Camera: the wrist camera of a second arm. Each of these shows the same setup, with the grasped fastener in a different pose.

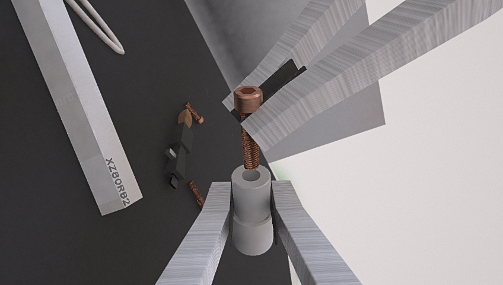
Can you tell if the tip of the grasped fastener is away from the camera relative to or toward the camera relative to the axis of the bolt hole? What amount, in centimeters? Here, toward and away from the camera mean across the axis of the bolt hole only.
away, 0.01 cm

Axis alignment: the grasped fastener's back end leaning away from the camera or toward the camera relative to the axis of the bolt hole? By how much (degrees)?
0 deg

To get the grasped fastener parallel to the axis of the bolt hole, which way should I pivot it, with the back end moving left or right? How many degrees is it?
right, 1 deg

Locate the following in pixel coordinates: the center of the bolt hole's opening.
(251, 175)

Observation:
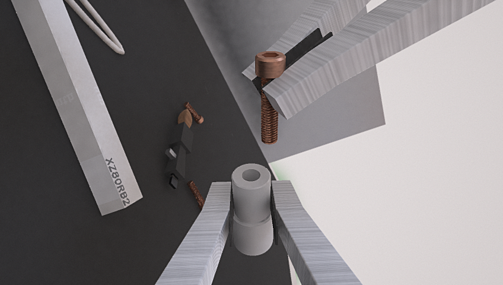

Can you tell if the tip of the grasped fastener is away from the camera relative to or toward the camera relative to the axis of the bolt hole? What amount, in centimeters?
away, 0.12 cm

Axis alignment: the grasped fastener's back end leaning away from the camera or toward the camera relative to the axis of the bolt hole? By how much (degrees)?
0 deg

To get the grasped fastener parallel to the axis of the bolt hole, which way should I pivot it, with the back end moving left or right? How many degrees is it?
0 deg

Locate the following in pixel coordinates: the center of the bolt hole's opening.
(251, 175)

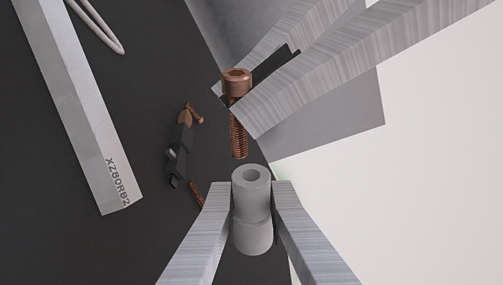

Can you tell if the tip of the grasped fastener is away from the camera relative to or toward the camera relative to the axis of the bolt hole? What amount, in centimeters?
toward, 0.16 cm

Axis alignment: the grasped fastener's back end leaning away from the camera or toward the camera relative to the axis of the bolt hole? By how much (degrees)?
toward, 2 deg

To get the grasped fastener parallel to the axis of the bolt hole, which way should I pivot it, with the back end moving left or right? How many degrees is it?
left, 1 deg

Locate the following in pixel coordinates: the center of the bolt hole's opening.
(251, 175)

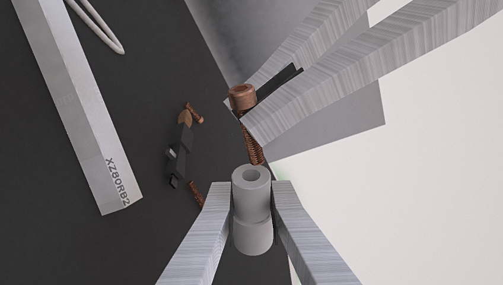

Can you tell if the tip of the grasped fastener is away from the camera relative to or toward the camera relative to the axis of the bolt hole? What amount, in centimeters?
away, 0.33 cm

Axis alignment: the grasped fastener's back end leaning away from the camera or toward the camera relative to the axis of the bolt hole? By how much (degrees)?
away, 1 deg

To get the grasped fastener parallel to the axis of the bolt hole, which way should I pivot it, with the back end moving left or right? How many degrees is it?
right, 10 deg

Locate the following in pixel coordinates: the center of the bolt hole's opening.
(251, 175)

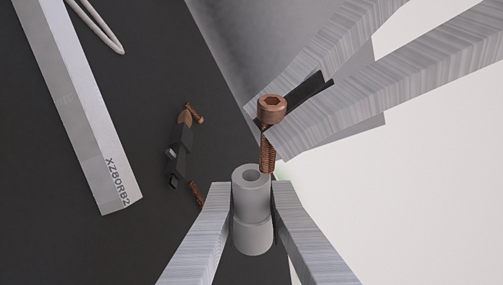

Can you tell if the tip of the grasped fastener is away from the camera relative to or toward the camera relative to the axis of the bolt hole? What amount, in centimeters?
toward, 0.03 cm

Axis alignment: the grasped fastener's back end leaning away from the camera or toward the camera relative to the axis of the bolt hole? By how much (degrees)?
toward, 8 deg

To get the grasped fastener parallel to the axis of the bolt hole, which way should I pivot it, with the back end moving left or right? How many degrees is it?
left, 3 deg

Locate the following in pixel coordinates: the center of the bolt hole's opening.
(251, 175)
